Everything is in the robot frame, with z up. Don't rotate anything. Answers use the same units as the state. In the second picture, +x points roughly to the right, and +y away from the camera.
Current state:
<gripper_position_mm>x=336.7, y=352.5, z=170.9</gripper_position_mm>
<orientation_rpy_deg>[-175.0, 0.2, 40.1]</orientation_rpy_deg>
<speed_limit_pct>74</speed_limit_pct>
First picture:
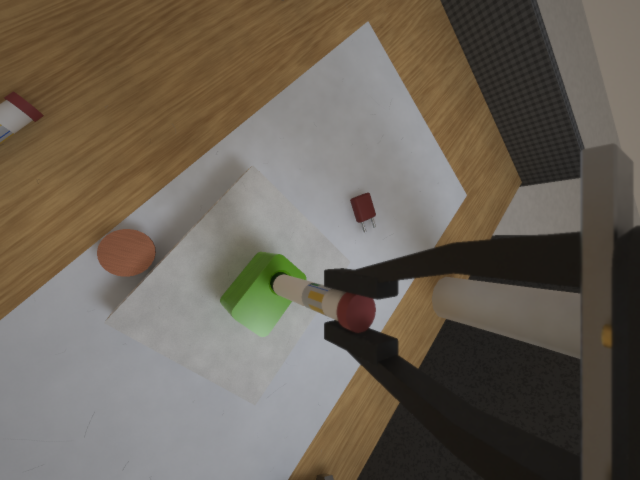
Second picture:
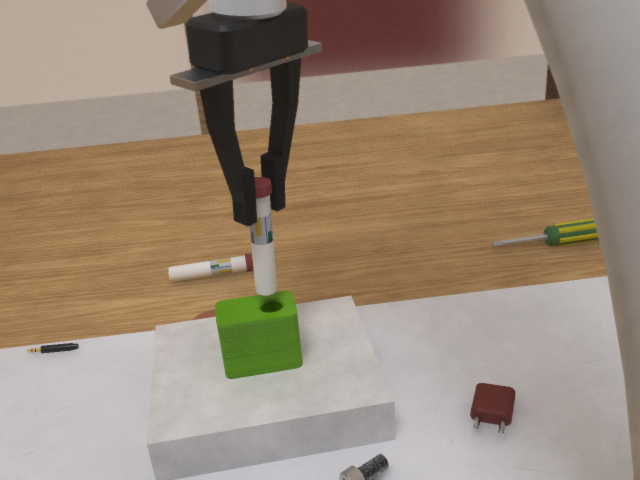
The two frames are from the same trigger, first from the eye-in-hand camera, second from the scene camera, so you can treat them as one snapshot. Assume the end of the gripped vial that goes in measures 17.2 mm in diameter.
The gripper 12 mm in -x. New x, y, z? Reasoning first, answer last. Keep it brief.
Now at x=336.7, y=352.5, z=170.9
Move by x=-12.0, y=0.0, z=0.0
x: 336.7 - 12.0 = 324.7
y: 352.5 + 0.0 = 352.5
z: 170.9 + 0.0 = 170.9
Answer: x=324.7, y=352.5, z=170.9
